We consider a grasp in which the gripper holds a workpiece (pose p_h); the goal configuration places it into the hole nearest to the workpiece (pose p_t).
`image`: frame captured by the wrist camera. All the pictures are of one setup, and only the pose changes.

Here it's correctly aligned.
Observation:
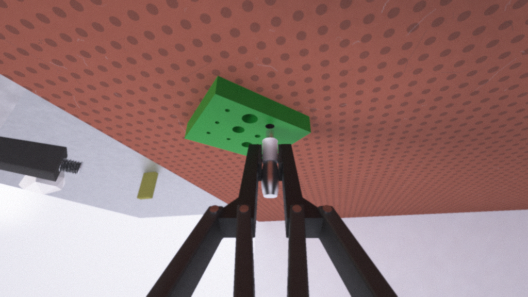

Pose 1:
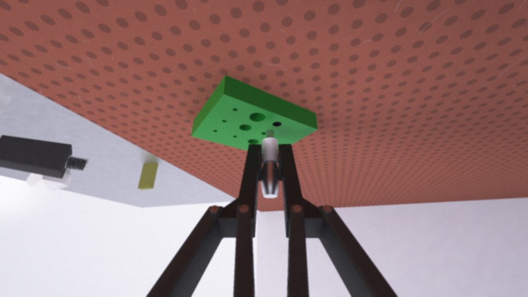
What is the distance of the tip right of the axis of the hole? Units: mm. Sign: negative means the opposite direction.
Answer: -5.9
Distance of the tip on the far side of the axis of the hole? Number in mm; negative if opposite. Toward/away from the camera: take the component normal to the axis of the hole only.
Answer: 0.1
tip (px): (269, 131)
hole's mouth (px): (277, 124)
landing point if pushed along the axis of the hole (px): (269, 124)
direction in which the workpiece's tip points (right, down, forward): [0.01, -0.88, 0.47]
